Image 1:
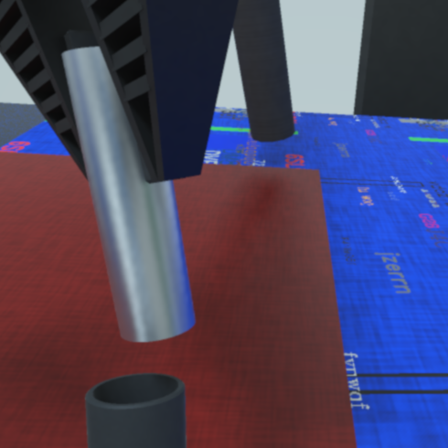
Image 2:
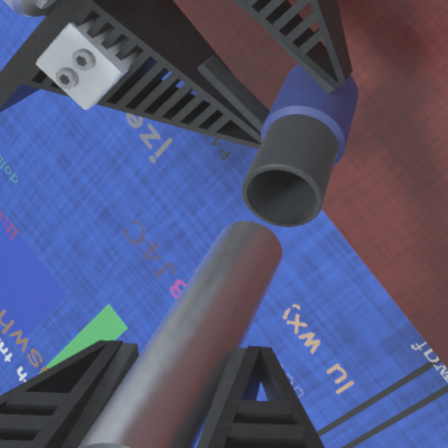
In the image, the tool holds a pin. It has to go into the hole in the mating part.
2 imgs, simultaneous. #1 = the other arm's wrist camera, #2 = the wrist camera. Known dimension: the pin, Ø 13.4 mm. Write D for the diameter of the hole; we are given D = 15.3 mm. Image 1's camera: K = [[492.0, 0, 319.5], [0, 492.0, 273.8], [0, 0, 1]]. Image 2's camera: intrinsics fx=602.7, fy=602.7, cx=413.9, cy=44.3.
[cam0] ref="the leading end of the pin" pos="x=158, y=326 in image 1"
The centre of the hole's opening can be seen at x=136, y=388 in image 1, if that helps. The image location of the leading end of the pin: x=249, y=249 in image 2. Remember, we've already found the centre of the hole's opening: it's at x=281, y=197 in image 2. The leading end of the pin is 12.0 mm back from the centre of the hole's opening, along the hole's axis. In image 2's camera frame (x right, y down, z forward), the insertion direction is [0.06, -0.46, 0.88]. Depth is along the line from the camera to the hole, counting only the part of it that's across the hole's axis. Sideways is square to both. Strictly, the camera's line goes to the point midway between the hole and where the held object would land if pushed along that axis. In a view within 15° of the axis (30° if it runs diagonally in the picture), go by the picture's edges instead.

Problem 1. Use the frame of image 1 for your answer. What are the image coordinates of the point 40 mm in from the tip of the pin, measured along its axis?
x=116, y=100

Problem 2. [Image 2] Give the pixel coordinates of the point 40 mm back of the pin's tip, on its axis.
x=147, y=432

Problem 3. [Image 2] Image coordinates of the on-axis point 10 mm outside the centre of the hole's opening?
x=268, y=232

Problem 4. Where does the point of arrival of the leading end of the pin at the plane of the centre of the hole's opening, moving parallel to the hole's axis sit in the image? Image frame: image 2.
x=266, y=207

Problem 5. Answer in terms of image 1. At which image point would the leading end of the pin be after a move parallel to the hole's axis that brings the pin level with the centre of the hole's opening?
x=160, y=388

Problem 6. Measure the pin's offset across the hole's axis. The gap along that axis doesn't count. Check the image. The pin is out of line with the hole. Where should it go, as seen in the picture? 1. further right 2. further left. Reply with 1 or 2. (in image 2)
1

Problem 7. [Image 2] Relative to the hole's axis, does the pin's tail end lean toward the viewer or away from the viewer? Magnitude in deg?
toward, 9°

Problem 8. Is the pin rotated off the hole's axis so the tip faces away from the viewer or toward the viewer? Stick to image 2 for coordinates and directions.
away

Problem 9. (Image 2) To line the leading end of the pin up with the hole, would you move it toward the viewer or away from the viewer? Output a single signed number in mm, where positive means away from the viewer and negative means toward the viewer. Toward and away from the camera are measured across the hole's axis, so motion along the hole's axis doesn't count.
-4.1

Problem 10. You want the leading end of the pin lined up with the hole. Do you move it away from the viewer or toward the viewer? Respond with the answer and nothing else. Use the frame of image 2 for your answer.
toward

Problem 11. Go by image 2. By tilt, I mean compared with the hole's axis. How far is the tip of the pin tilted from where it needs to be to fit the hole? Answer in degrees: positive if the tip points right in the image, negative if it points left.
+5°

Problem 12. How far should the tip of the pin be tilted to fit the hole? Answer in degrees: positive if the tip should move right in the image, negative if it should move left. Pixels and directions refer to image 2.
-5°
